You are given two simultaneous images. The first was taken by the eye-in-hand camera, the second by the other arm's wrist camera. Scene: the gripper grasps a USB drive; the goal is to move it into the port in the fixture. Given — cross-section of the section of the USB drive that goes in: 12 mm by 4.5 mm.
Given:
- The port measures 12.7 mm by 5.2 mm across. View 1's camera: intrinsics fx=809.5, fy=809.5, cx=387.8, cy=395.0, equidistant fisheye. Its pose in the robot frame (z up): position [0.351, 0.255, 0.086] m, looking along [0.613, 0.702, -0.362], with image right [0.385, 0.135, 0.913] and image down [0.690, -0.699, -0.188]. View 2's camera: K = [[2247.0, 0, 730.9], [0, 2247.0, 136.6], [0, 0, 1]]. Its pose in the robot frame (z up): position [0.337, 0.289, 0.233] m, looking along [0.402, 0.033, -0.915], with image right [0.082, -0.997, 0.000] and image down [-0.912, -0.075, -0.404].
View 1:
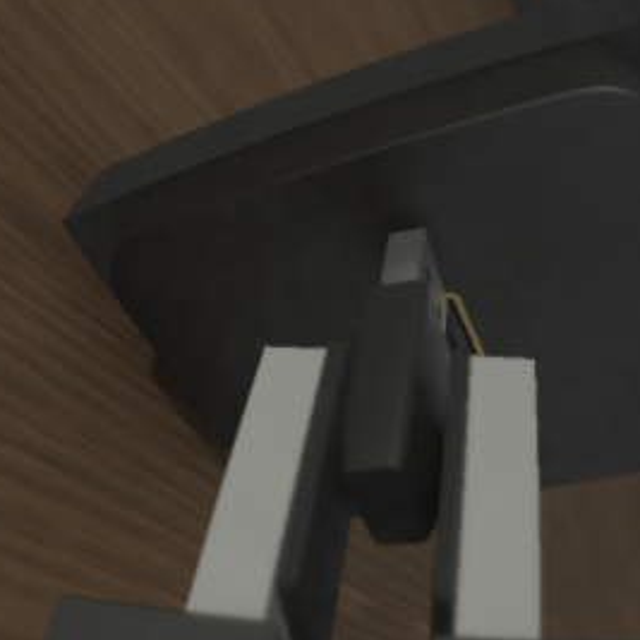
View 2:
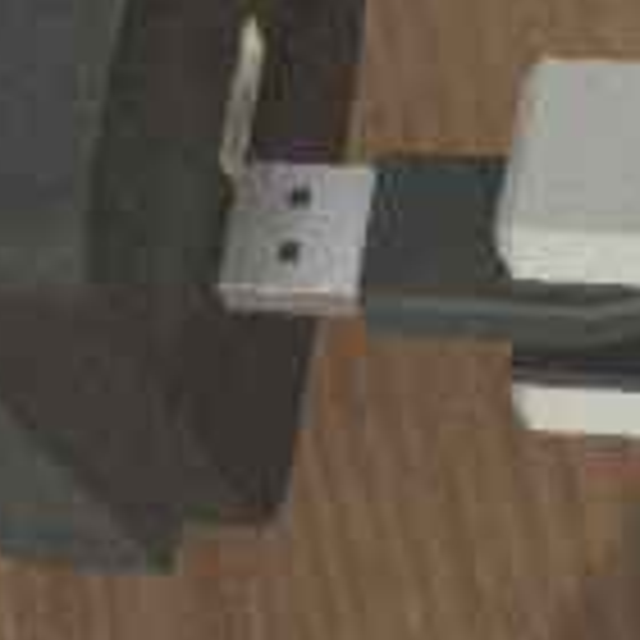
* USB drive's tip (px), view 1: (419, 269)
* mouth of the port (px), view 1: (450, 337)
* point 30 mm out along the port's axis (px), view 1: (428, 516)
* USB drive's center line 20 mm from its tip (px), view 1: (404, 381)
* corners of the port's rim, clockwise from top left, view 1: (415, 305), (452, 296), (483, 366), (448, 374)
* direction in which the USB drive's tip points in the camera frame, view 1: [0.11, -0.71, 0.70]
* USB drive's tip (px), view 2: (232, 234)
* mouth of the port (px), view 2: (242, 101)
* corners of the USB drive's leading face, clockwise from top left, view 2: (239, 159), (250, 185), (225, 310), (213, 285)
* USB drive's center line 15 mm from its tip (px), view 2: (408, 243)
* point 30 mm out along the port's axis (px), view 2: (586, 126)
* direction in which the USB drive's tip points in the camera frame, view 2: [-1.00, -0.05, 0.05]
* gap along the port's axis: 1.4 mm
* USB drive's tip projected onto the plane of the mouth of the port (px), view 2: (216, 233)
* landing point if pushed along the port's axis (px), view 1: (420, 262)

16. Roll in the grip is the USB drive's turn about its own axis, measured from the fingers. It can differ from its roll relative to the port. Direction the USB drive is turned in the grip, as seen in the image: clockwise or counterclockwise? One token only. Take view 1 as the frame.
counterclockwise

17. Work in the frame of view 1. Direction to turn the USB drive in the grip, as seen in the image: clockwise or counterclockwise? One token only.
clockwise

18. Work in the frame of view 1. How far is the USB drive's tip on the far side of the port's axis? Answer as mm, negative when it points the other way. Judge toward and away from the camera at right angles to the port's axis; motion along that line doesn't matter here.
-11.4

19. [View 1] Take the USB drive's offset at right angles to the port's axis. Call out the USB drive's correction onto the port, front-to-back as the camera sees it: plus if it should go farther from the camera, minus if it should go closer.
+11.4 mm

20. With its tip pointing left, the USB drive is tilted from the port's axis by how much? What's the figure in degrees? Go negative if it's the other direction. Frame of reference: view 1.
+2

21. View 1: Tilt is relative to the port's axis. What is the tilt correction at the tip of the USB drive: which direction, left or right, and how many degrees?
Right, 2°

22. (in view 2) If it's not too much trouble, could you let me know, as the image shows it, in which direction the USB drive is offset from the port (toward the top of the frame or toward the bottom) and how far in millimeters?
Toward the bottom of the frame, 11.5 mm
